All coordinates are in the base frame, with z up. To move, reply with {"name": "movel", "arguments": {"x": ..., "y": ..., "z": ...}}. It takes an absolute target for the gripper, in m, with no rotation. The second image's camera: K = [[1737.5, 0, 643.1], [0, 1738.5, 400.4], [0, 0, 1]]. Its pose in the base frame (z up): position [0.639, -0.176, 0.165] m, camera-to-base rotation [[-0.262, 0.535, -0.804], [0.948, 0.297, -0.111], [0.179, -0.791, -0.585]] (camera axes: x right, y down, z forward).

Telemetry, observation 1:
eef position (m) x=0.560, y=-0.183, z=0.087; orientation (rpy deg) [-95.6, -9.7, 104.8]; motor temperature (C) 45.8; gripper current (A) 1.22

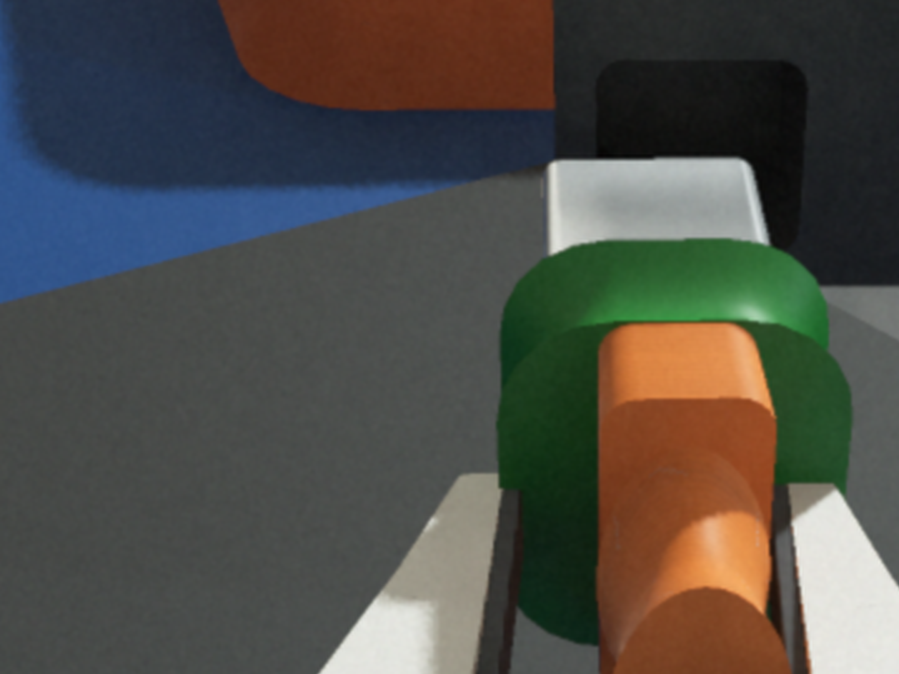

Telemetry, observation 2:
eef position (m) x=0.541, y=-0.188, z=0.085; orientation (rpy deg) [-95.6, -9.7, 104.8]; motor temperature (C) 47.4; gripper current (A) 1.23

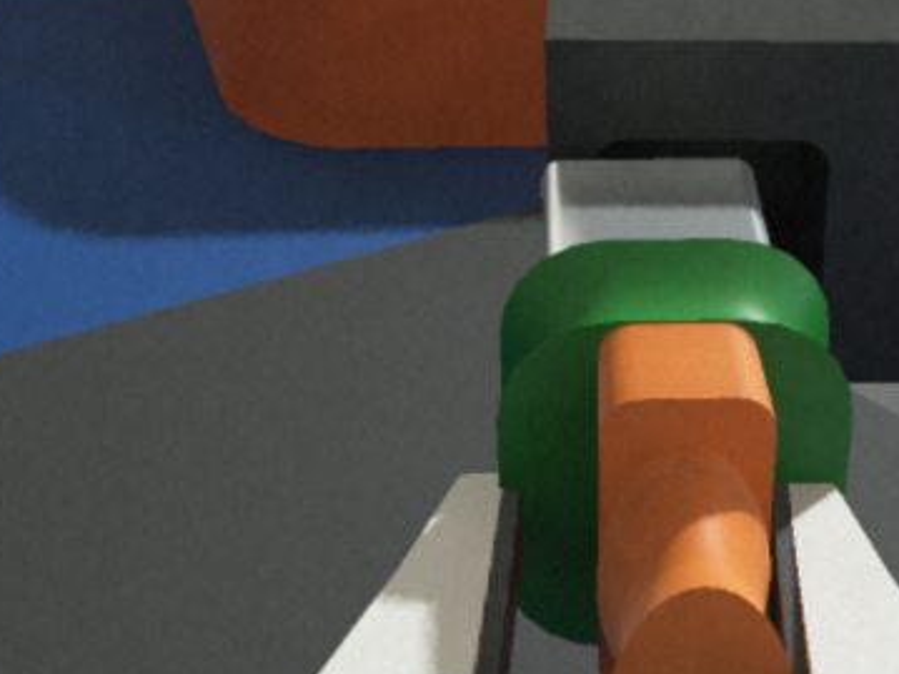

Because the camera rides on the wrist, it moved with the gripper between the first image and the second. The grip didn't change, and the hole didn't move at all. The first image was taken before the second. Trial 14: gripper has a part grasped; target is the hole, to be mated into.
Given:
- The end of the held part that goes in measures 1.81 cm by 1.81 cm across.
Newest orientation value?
[-95.6, -9.7, 104.8]
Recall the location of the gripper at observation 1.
x=0.560, y=-0.183, z=0.087
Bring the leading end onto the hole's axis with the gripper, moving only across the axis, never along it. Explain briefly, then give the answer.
Now at x=0.541, y=-0.188, z=0.085
Move by x=-0.002, y=0.005, z=0.001
x: 0.541 - 0.002 = 0.539
y: -0.188 + 0.005 = -0.183
z: 0.085 + 0.001 = 0.086
=> {"name": "movel", "arguments": {"x": 0.539, "y": -0.183, "z": 0.086}}
